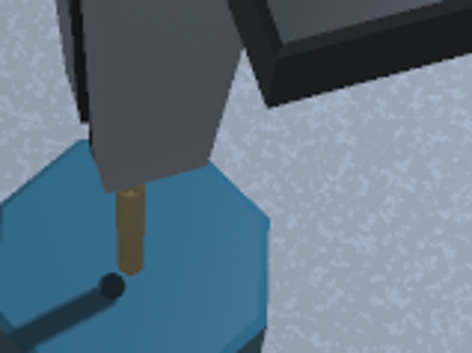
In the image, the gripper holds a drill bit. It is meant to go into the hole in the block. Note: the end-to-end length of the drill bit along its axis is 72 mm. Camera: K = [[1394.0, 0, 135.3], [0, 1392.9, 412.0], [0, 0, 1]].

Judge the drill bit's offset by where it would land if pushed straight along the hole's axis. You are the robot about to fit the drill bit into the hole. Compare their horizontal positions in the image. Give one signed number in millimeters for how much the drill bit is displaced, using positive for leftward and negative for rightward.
-3.7 mm

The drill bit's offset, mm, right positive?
3.7 mm

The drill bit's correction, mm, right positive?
-3.7 mm
